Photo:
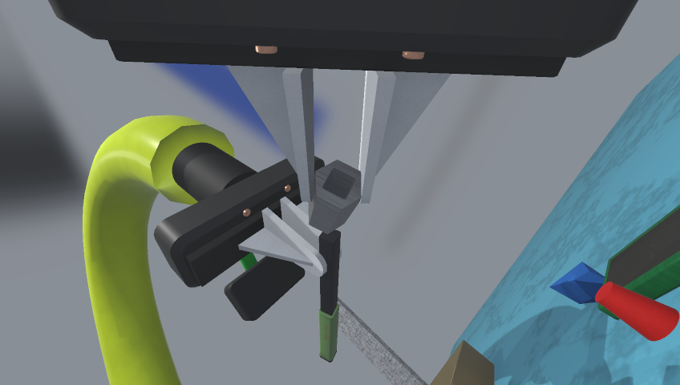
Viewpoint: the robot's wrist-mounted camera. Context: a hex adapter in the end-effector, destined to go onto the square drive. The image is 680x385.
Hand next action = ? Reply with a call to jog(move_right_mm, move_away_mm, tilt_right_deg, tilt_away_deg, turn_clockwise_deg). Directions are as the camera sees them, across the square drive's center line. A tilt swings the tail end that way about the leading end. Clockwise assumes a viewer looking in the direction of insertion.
jog(2.1, 5.4, -8, 29, 4)
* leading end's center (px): [326, 214]
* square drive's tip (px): [329, 234]
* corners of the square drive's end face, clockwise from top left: [326, 226], [341, 231], [333, 243], [318, 237]
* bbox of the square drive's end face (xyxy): [318, 226, 341, 243]
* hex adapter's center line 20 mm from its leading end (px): [332, 199]
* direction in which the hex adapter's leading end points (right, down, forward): [-0.18, 0.39, 0.90]
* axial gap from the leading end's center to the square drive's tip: 0.0199 m
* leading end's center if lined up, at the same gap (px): [330, 207]
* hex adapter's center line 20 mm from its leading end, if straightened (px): [326, 181]
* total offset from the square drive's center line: 0.0057 m
